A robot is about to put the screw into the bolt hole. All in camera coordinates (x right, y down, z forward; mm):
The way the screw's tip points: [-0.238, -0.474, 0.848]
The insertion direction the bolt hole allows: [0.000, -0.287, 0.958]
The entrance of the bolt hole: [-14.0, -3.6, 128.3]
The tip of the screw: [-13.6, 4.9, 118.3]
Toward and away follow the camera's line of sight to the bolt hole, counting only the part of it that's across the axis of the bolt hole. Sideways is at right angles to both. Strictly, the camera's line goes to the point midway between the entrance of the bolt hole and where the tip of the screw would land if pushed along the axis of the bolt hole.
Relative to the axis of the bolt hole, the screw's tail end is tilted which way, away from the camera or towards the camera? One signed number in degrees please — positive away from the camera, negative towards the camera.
7
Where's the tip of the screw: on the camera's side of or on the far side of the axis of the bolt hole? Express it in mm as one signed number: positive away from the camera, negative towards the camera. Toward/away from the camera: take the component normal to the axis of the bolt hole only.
4.8
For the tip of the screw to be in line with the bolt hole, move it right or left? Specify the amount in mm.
left, 2.2 mm
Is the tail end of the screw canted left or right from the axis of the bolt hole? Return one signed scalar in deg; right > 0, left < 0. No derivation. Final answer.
17
